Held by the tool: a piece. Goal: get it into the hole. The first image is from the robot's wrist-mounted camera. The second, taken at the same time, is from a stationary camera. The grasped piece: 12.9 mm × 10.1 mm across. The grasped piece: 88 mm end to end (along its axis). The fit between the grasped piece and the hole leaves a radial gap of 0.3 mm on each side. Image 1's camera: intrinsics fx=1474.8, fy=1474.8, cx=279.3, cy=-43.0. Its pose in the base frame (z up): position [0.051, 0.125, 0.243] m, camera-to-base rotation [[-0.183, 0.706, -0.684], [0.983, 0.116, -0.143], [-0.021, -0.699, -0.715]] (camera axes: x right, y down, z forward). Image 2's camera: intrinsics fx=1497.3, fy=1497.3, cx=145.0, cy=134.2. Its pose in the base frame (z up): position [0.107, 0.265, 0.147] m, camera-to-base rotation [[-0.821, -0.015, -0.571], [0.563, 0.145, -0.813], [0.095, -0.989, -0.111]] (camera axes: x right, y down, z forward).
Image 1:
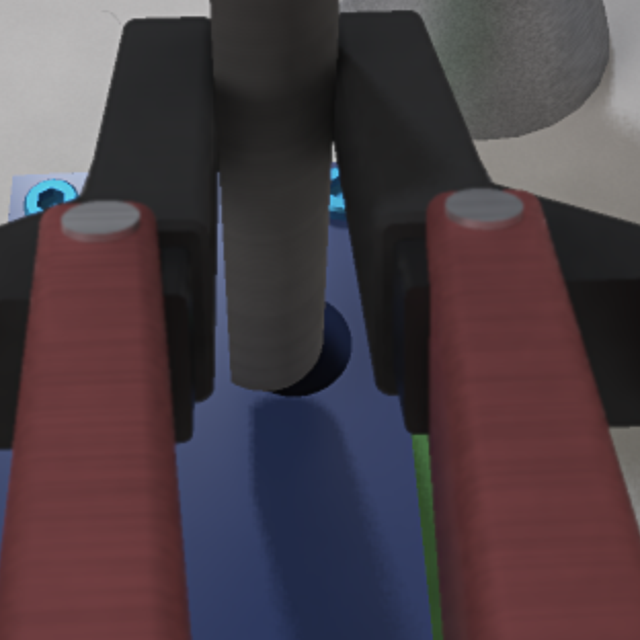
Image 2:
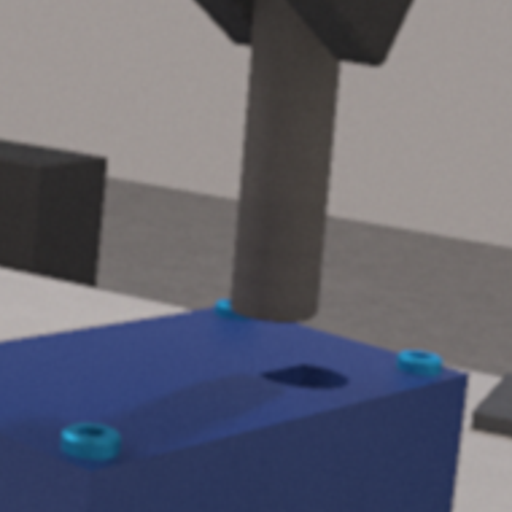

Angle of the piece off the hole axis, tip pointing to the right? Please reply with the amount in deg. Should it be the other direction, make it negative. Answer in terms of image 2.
1
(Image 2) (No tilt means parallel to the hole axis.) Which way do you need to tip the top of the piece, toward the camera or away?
away
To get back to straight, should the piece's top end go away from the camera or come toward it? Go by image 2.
Away
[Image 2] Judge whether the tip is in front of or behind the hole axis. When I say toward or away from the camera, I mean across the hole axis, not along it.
in front
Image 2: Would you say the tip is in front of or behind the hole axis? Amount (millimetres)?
in front, 2 mm
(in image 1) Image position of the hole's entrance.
[294, 343]
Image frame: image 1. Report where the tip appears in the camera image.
[264, 337]
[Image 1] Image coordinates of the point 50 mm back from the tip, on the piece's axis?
[259, 59]
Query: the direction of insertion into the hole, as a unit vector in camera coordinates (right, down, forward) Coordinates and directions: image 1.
[0.02, 0.70, 0.72]
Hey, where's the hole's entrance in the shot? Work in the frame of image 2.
[302, 375]
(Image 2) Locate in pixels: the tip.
[272, 310]
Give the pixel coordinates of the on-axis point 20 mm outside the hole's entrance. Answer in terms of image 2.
[317, 238]
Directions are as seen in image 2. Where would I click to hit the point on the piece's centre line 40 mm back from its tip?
[297, 31]
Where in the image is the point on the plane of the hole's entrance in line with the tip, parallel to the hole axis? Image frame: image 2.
[265, 373]
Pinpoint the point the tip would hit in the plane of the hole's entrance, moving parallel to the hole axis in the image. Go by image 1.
[266, 379]
